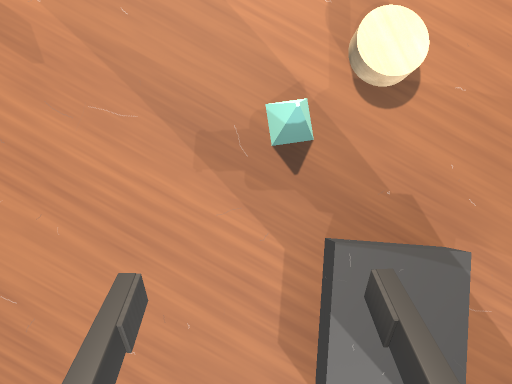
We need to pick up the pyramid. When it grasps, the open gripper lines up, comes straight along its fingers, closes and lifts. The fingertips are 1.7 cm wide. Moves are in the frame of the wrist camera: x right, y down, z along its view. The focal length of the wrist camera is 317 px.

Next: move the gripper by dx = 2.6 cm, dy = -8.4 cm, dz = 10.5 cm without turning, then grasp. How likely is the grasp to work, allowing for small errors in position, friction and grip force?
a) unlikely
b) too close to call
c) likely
b

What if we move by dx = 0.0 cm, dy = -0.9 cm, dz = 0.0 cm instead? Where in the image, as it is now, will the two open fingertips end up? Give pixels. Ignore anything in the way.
(145, 267) and (367, 263)

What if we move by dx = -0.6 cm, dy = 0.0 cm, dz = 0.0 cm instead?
(132, 286) and (354, 283)

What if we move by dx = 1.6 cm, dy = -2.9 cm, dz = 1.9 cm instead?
(191, 215) and (385, 213)

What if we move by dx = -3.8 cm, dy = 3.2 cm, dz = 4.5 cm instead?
(106, 319) and (274, 315)
